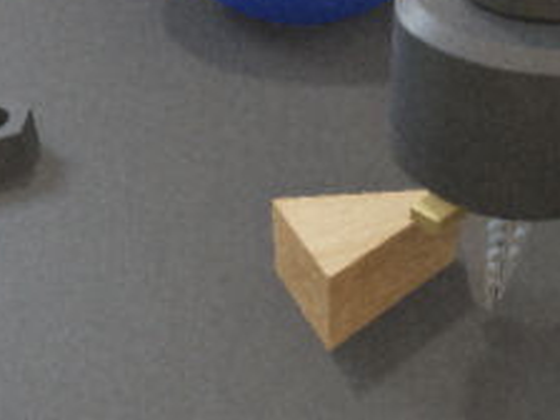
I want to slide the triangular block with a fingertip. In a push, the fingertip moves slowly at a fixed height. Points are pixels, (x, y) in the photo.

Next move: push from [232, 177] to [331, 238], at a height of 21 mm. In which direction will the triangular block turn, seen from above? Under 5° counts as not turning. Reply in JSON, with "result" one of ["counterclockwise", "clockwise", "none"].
{"result": "counterclockwise"}
